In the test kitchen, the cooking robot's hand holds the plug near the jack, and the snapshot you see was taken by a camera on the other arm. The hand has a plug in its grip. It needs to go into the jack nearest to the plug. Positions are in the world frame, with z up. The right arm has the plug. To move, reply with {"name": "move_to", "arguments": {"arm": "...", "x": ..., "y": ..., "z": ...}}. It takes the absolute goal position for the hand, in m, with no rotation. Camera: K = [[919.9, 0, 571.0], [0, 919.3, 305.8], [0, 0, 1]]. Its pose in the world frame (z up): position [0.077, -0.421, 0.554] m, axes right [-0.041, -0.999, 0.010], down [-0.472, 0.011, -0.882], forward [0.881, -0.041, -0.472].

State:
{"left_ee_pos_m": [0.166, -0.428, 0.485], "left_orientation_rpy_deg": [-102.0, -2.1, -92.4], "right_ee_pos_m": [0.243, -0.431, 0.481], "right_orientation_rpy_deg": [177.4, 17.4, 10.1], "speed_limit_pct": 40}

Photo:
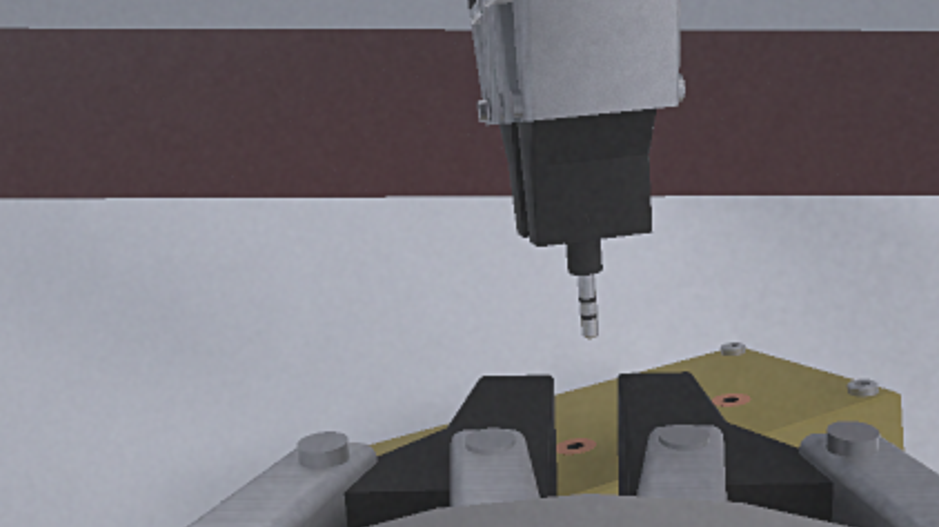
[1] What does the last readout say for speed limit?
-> 40%
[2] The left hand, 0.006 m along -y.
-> {"name": "move_to", "arguments": {"arm": "left", "x": 0.166, "y": -0.434, "z": 0.485}}
